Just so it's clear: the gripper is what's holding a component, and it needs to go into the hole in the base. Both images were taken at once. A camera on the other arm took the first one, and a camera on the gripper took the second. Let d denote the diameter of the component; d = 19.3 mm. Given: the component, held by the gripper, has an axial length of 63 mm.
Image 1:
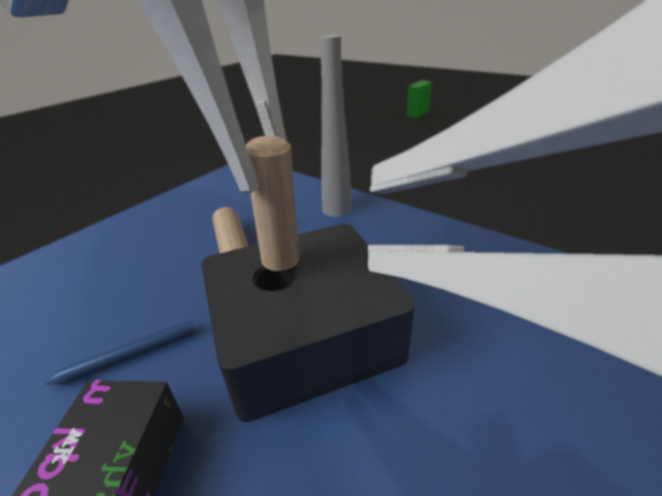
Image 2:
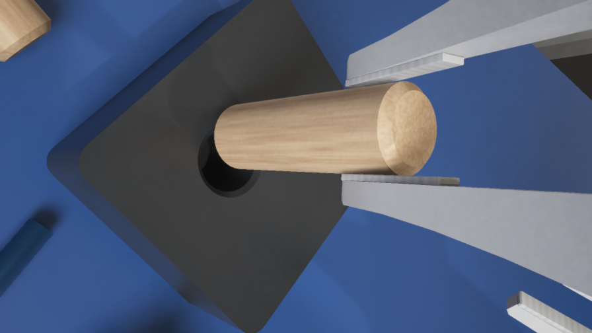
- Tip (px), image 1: (281, 261)
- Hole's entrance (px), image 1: (275, 275)
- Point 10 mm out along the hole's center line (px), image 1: (272, 259)
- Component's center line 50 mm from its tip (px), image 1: (270, 171)
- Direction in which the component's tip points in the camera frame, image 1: [0.01, 0.80, 0.60]
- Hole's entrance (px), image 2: (231, 160)
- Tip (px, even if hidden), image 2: (238, 136)
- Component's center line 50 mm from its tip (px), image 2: (366, 130)
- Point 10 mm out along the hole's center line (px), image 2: (249, 160)
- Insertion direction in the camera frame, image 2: [-0.63, -0.01, 0.77]
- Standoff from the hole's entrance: 4.0 mm
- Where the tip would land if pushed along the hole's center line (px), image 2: (231, 137)
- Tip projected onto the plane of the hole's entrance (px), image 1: (281, 267)
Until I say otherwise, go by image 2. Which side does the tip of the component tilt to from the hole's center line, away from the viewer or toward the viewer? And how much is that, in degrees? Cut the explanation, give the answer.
Toward, 2°
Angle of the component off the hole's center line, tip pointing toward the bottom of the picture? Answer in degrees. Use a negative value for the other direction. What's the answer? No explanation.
-1
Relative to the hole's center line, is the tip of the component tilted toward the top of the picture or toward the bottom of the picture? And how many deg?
Up, 1°
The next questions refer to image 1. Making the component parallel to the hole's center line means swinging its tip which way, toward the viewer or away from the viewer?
Toward
